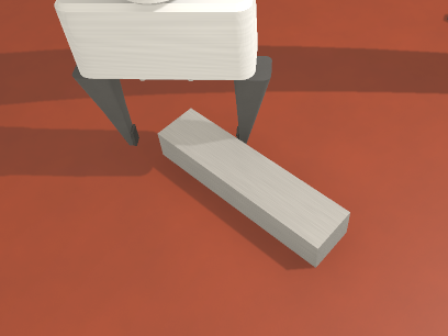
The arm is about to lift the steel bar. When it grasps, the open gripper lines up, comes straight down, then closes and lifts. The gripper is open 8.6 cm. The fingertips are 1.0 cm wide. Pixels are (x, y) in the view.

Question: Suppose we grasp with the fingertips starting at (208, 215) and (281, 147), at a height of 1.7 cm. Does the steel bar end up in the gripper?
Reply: Yes.
